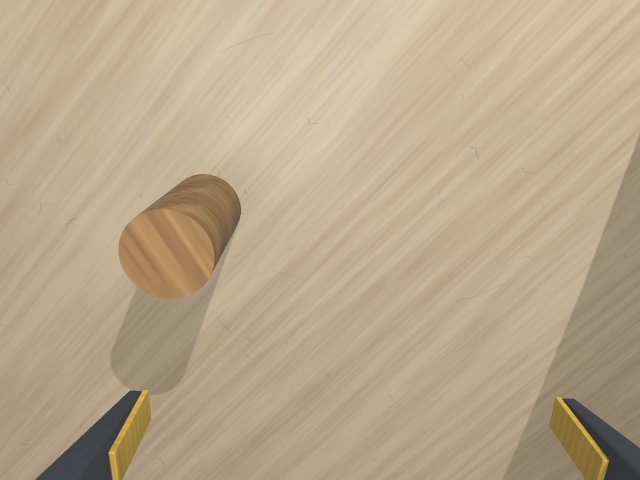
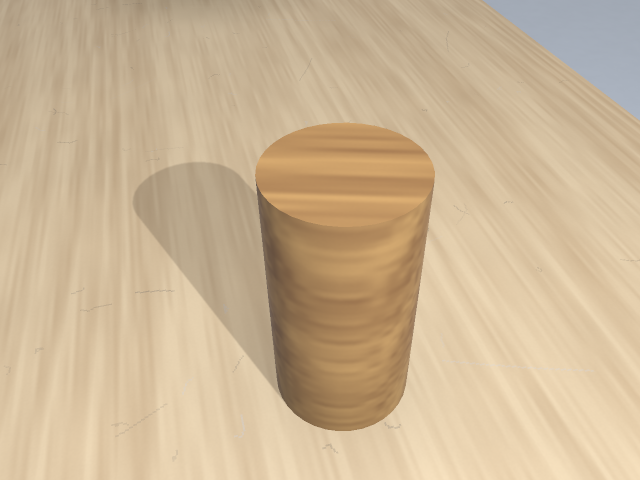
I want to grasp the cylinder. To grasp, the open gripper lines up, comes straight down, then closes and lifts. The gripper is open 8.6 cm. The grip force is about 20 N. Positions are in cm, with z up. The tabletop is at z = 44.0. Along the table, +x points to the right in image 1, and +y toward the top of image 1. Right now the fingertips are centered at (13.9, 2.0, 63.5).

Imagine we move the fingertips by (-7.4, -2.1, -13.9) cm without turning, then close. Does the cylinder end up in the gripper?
Yes

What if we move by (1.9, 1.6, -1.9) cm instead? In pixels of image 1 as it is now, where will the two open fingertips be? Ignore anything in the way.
(248, 297) and (601, 305)

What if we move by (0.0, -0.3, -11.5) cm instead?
(235, 242) and (428, 246)

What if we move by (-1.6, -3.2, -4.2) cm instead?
(155, 404) and (425, 408)

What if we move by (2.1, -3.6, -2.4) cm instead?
(267, 454) and (565, 458)

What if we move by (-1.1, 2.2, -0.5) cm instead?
(92, 300) and (505, 309)
